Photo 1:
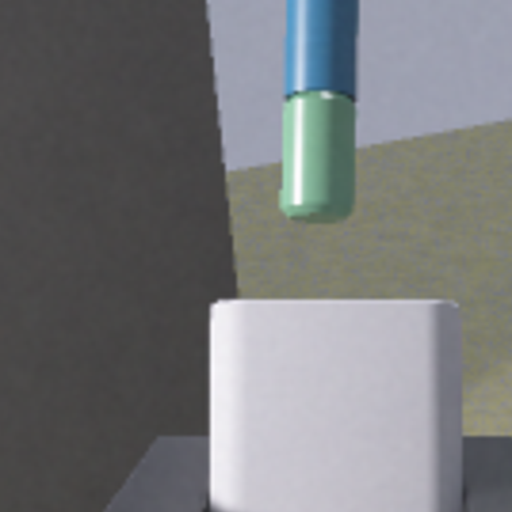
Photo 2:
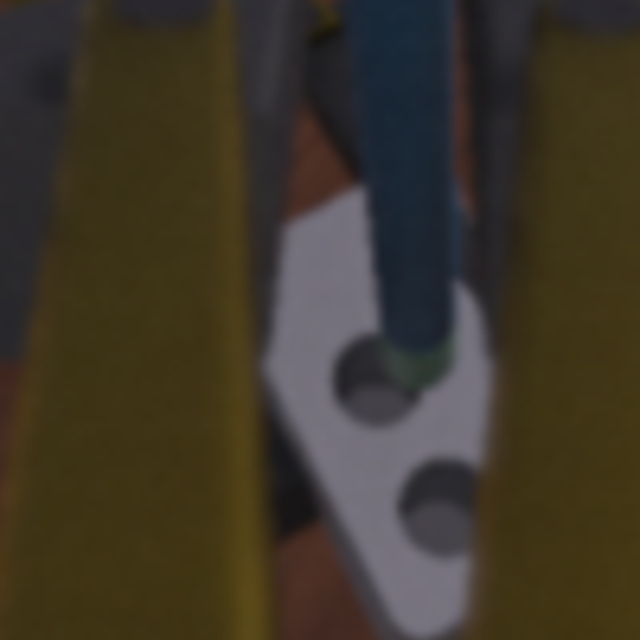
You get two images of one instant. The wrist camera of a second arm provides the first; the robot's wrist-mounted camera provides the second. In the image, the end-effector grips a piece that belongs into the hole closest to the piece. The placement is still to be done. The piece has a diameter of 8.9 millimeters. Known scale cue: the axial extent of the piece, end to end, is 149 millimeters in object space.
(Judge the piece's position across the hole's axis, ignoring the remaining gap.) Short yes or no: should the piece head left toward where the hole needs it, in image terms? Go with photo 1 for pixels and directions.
No
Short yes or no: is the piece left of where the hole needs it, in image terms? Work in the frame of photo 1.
Yes
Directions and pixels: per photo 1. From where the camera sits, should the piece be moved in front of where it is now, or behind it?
in front
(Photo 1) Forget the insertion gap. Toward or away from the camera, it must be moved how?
Toward the camera
